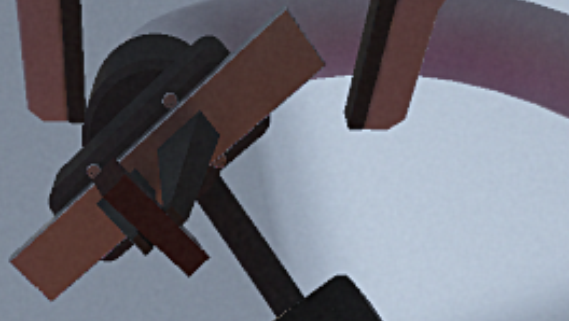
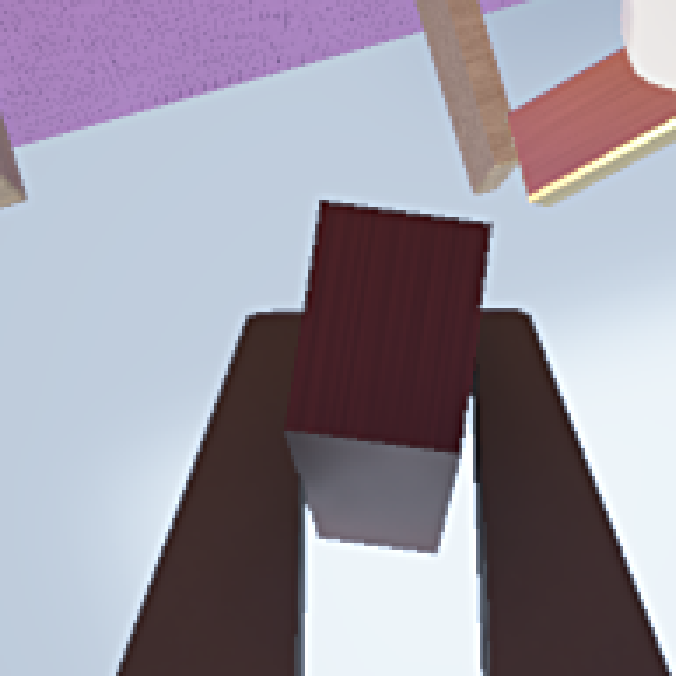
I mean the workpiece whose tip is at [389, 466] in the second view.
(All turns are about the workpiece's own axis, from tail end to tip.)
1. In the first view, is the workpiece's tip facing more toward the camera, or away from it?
Toward
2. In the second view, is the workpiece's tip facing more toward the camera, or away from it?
Away
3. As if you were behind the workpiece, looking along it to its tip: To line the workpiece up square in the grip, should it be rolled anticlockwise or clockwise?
Anticlockwise
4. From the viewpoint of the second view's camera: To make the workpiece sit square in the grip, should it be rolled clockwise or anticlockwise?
Anticlockwise
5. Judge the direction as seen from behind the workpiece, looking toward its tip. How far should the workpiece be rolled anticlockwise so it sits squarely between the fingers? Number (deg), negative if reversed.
9
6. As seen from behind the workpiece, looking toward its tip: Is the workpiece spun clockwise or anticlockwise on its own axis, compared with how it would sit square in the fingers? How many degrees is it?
9° clockwise
